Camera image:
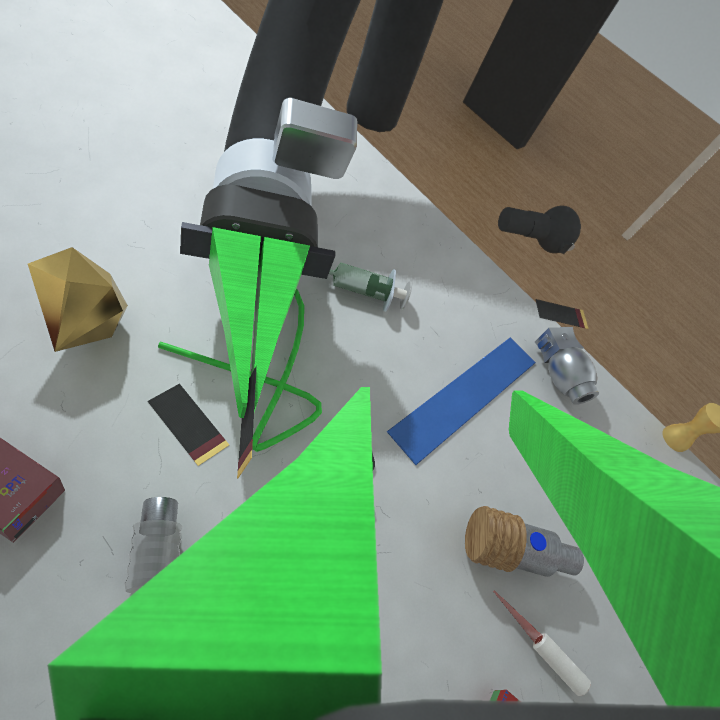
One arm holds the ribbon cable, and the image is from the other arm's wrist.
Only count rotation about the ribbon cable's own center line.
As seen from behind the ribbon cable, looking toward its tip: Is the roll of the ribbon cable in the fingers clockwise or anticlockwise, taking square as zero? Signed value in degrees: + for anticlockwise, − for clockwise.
9
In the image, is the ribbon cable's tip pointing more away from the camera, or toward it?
toward
